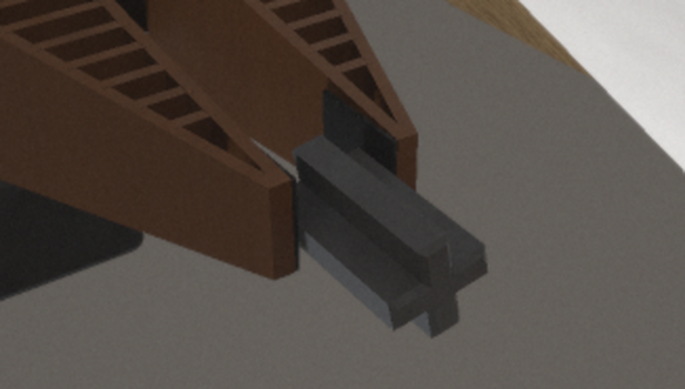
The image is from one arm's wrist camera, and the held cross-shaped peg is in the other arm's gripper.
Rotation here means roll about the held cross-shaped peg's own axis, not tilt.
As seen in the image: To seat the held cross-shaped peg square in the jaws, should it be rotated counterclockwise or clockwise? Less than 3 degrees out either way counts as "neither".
Clockwise

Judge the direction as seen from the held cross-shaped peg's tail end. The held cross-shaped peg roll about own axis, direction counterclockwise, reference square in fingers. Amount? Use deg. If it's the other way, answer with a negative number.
-11

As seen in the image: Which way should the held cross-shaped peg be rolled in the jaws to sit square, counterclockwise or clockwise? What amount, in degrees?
Clockwise, 11 degrees
